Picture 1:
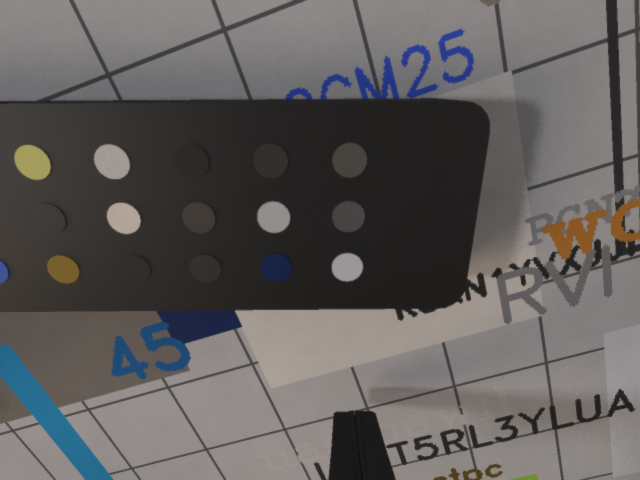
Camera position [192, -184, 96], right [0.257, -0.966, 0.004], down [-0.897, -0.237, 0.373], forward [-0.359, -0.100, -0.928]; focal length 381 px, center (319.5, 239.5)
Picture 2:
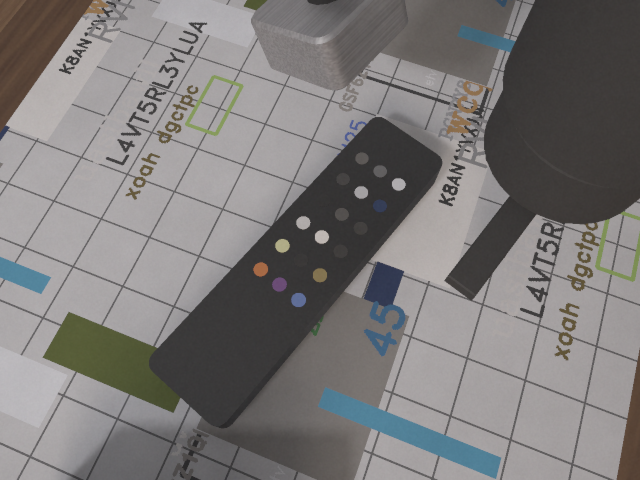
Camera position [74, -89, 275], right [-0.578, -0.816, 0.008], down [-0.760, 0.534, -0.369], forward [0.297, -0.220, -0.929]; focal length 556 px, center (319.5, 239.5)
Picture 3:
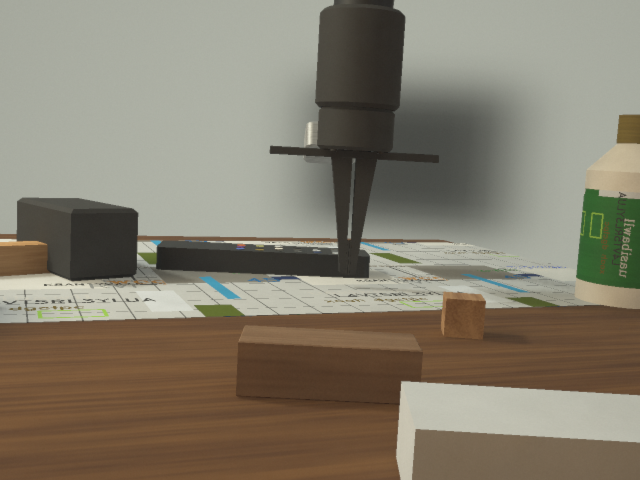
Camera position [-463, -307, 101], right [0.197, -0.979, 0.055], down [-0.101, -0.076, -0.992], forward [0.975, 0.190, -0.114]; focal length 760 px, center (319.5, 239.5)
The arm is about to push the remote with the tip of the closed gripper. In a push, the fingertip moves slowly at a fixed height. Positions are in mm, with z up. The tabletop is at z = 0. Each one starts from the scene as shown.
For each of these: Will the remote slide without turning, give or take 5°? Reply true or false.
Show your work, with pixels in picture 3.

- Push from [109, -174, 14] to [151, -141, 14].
Center of mass: [264, 259]
Path: [291, 263] to [265, 254]
The line of the push goes through the center of mass.
That leaves almost no lever to turn it.
Answer: true

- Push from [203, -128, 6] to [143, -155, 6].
Center of mass: [264, 259]
Path: [266, 254] to [279, 265]
Looking along the push, its line passes 10 mm left of the center of mass.
Pushing on the left turns it clockwise.
Answer: false

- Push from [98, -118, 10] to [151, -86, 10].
Center of mass: [264, 259]
Path: [218, 265] to [203, 253]
Looking along the push, its line passes 47 mm left of the center of mass.
Pushing on the left turns it clockwise.
Answer: false
